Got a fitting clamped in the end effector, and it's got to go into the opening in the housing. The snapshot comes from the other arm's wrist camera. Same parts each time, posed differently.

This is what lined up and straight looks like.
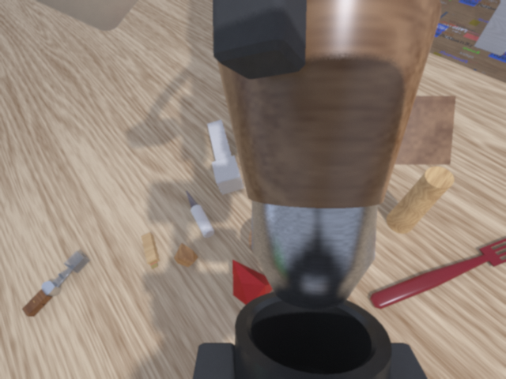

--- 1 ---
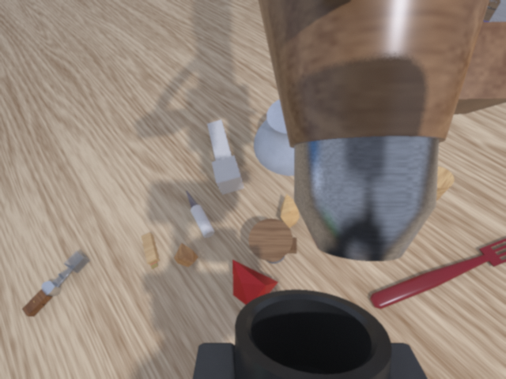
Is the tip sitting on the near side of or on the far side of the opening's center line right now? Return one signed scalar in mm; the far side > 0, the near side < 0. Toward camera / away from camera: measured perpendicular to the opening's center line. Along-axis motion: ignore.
-1.2
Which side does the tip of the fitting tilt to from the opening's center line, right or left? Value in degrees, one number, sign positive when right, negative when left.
1.0
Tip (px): (357, 248)
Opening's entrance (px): (308, 324)

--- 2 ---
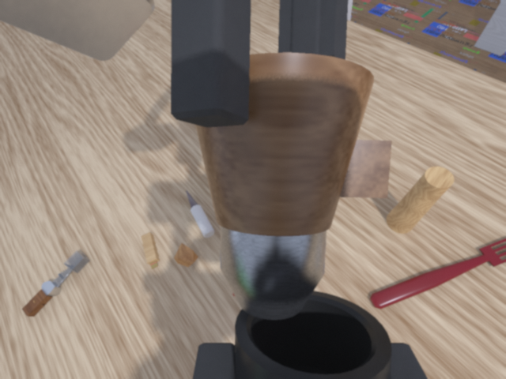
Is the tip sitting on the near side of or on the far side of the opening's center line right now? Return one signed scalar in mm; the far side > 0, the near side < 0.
6.3
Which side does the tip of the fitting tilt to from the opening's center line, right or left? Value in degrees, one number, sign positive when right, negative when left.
-1.2
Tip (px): (270, 300)
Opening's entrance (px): (308, 324)

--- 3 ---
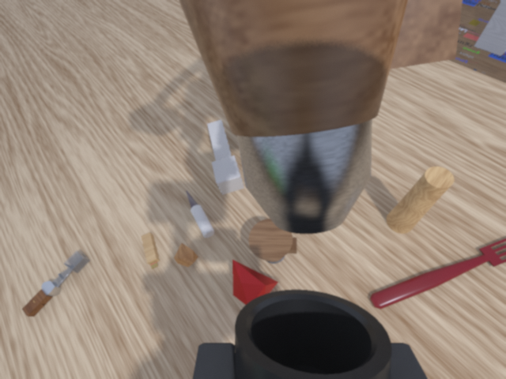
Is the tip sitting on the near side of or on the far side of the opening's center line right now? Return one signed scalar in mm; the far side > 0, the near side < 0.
2.1
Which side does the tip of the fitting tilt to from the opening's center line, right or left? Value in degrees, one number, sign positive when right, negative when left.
4.8
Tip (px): (307, 215)
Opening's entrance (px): (308, 324)

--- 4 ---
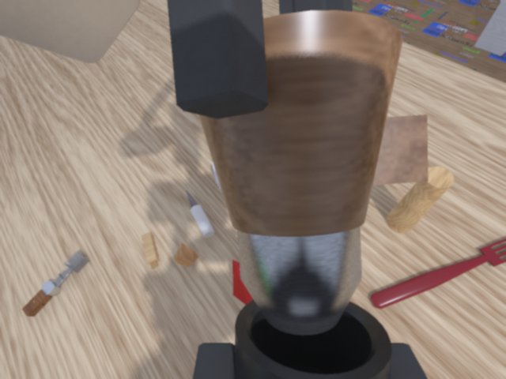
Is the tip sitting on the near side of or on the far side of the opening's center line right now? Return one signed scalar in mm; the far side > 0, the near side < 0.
-1.1
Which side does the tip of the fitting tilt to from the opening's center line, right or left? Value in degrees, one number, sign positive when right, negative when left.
4.2
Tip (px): (301, 312)
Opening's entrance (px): (308, 324)

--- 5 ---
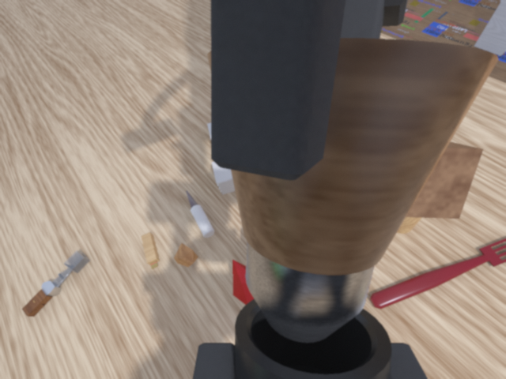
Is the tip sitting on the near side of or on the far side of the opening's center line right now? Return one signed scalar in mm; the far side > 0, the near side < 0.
1.2
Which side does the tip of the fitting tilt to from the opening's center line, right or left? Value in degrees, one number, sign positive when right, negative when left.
-5.5
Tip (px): (299, 311)
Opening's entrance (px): (308, 324)

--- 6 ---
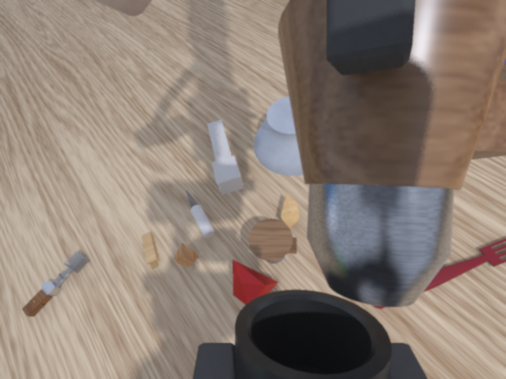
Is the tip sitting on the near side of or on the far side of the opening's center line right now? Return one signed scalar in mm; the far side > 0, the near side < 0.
-1.3
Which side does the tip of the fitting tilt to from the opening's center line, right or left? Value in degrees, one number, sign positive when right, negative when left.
-0.5
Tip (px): (369, 289)
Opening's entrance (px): (308, 324)

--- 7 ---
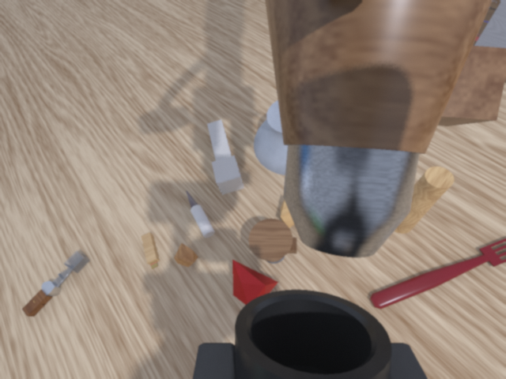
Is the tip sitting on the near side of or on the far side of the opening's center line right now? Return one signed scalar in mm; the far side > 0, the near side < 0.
2.9
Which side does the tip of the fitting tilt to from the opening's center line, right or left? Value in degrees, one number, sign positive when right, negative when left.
-4.6
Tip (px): (336, 242)
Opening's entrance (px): (308, 324)
